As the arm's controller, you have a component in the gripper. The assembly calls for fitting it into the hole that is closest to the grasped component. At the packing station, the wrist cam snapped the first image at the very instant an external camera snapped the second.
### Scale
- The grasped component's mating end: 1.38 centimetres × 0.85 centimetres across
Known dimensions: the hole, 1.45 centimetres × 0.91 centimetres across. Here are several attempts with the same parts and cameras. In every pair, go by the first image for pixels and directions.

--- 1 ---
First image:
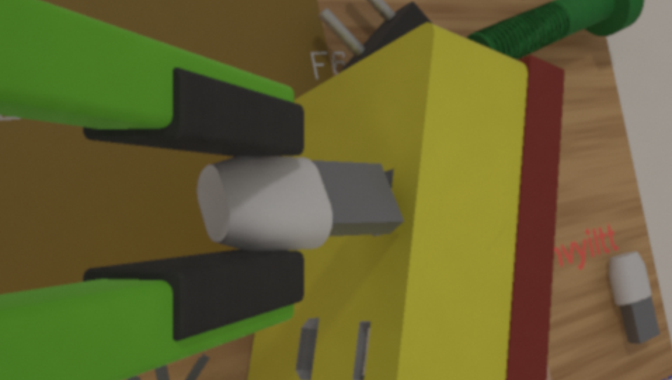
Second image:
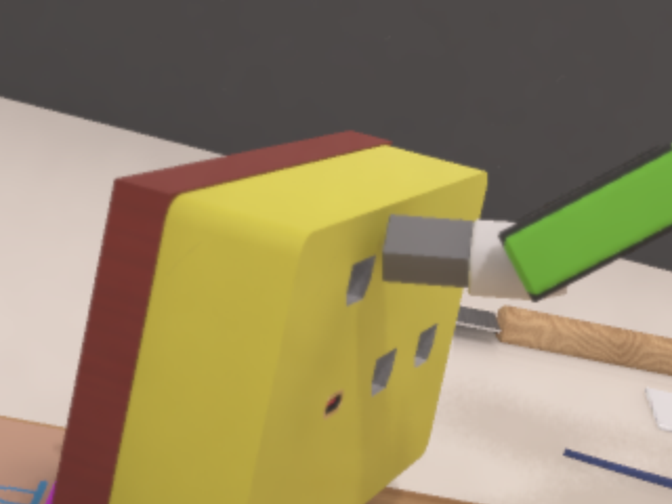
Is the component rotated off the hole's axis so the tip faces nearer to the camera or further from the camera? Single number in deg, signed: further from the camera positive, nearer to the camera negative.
12

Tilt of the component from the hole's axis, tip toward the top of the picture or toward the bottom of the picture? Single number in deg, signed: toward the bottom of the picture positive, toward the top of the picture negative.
-11

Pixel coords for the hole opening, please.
(379, 203)

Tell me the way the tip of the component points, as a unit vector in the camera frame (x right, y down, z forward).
[0.68, 0.00, 0.73]

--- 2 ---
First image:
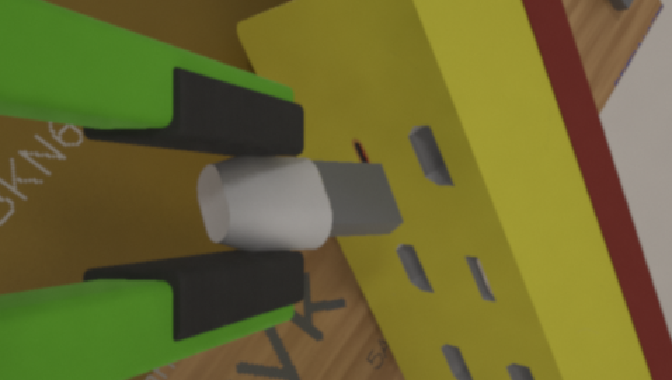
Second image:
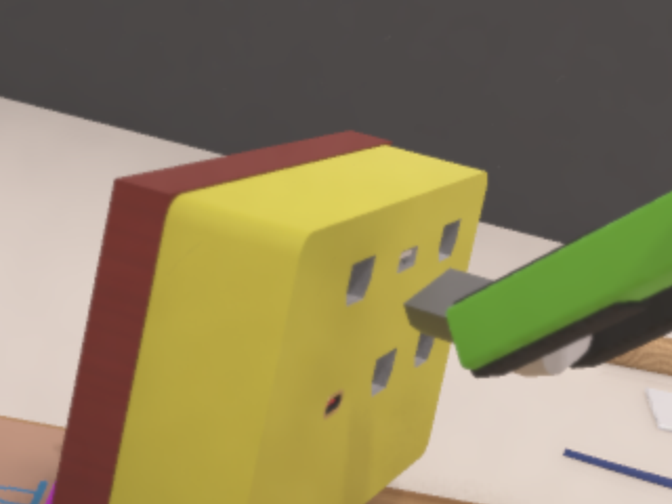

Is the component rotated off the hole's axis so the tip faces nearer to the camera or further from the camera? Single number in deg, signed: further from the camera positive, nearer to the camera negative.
16

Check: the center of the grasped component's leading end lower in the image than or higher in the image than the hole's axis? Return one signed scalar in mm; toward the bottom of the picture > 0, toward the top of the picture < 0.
2.8

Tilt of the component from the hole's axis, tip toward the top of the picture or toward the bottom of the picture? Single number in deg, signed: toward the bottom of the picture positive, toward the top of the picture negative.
25

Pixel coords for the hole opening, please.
(429, 156)

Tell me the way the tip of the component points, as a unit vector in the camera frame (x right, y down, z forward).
[0.68, 0.00, 0.73]
